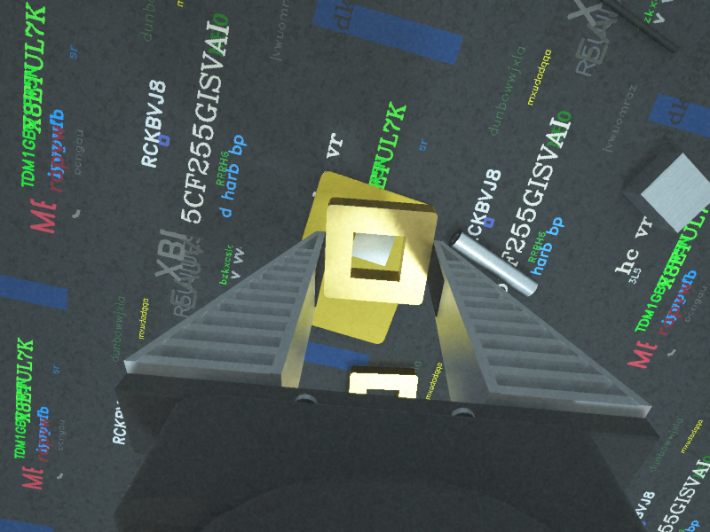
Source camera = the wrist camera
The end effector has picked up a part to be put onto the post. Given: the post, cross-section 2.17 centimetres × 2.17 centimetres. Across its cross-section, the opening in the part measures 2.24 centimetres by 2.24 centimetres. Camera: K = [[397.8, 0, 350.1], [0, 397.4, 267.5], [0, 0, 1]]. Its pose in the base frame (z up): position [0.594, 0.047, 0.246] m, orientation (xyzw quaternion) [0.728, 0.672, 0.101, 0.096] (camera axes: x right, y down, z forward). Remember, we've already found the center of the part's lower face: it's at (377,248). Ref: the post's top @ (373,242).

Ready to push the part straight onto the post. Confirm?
Not yet. Swing the part's back end 4 degrees right and 13 degrees toward the top of the picture, pivoting on its leading end. Turn it 14 degrees clockwise, as seen from its back end. Move the part 1 mm right and 6 mm toward the bottom of the picture. Then guide it straight on.
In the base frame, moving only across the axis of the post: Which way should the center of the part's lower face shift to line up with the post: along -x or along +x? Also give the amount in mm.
+x, 6 mm
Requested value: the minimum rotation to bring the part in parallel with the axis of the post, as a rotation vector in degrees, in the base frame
[-5, -13, 0]
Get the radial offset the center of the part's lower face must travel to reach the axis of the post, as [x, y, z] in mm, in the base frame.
[6.3, 0.7, 0.0]
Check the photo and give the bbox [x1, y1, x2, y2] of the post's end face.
[348, 218, 398, 266]
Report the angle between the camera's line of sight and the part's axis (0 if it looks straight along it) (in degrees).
26 degrees
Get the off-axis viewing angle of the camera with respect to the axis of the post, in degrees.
13 degrees
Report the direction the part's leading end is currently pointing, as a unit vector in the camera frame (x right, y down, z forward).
[0.05, -0.48, 0.87]
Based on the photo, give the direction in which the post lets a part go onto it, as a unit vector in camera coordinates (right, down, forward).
[-0.02, -0.28, 0.96]
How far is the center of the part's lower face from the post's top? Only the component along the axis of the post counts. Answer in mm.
Hard to tell from nearly end-on: roughly 21 to 45 mm. A side view would help.
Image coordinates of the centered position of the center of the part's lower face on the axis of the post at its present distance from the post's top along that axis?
(379,261)
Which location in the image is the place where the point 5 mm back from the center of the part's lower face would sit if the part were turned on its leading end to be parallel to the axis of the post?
(378,250)
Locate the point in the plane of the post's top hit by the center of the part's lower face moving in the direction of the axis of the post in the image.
(371,231)
